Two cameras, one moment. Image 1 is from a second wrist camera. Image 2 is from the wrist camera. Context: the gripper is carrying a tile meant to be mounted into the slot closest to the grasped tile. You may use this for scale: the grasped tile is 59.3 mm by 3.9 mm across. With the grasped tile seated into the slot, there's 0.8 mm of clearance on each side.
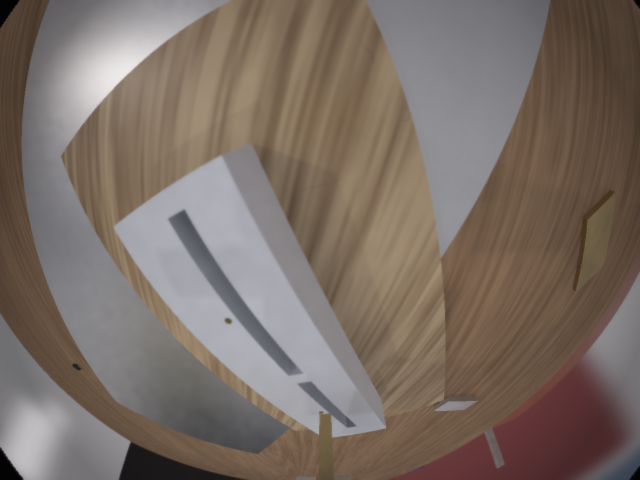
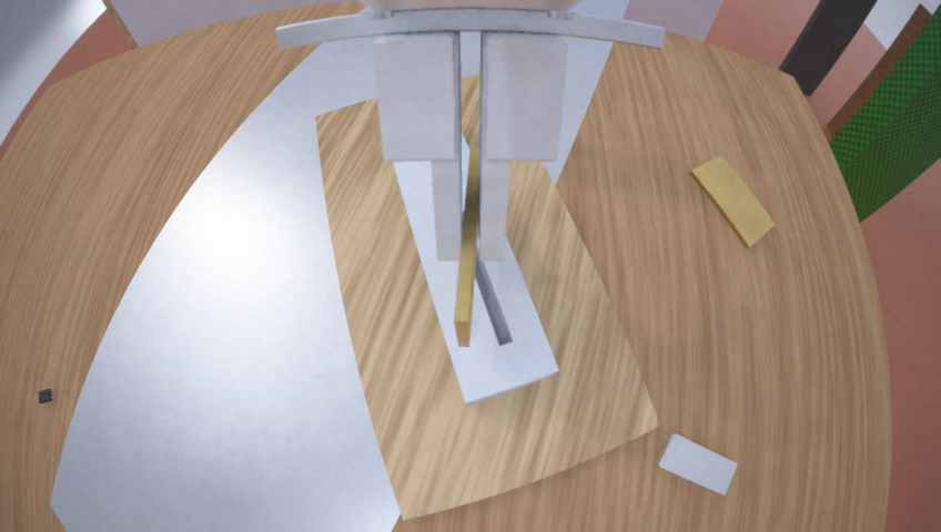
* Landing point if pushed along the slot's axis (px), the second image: (470,280)
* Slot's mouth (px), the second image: (481,274)
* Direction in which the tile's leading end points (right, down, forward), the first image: [-0.02, -0.47, 0.89]
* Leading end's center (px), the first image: (323,435)
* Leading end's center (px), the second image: (470,269)
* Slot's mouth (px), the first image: (333,410)
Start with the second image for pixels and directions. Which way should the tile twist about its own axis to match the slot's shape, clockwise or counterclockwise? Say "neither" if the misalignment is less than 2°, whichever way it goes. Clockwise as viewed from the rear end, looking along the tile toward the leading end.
Counterclockwise
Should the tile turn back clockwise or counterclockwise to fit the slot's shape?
counterclockwise
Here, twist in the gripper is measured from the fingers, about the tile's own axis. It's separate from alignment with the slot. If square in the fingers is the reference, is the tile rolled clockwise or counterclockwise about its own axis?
Clockwise
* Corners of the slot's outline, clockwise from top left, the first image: (296,383), (311,381), (357,426), (347,427)
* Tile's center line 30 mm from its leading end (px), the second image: (469,232)
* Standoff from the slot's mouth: 11 mm
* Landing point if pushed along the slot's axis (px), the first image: (323,412)
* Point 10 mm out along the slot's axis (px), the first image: (333,430)
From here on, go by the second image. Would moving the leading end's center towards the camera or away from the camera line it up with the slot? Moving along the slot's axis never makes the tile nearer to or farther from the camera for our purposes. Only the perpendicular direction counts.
Away
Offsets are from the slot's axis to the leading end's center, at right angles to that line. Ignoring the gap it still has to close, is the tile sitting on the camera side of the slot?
Yes
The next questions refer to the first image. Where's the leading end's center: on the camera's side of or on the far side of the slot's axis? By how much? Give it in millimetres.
Far side, 3 mm
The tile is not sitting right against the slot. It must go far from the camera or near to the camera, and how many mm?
Near to the camera, by 3 mm.
